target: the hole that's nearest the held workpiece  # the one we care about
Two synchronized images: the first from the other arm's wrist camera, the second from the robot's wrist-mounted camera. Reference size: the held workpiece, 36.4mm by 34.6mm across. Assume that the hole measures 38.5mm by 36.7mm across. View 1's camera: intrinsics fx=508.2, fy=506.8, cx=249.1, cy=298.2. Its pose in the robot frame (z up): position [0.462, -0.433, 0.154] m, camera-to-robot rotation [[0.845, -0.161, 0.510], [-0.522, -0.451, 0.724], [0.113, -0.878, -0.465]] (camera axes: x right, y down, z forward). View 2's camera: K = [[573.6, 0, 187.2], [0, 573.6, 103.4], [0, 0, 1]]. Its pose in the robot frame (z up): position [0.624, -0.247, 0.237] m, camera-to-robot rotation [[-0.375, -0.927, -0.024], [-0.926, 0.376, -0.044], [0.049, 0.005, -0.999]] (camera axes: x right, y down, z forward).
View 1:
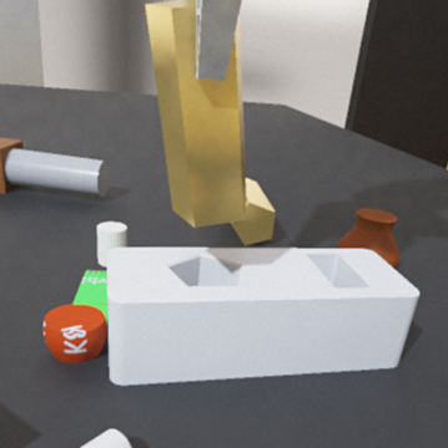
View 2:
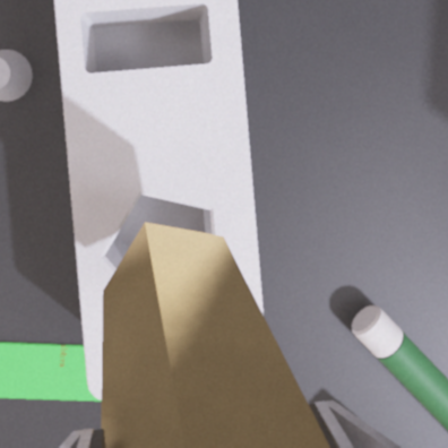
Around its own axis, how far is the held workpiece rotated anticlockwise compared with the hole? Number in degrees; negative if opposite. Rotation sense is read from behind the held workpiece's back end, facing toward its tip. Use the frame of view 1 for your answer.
0

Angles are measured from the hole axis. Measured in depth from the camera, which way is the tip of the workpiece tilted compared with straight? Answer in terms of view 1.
Away from the camera

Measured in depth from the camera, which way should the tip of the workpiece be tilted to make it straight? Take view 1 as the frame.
Toward the camera

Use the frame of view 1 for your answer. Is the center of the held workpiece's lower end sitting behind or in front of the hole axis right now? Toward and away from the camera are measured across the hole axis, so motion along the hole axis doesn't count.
In front

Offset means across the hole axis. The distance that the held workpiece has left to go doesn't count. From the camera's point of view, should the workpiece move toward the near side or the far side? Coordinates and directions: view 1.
Toward the far side.
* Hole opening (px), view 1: (207, 270)
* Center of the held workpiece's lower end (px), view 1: (212, 210)
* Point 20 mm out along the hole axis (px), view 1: (210, 233)
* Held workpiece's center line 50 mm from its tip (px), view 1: (203, 99)
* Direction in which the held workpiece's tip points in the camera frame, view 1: [0.04, 0.82, 0.57]
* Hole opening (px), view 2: (164, 250)
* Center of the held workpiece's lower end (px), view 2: (171, 281)
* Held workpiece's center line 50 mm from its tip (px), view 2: (200, 403)
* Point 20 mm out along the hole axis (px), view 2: (165, 267)
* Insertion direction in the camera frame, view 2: [-0.05, -0.01, 1.00]
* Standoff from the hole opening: 32 mm
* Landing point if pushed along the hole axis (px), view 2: (169, 250)
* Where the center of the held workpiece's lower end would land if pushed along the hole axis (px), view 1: (207, 271)
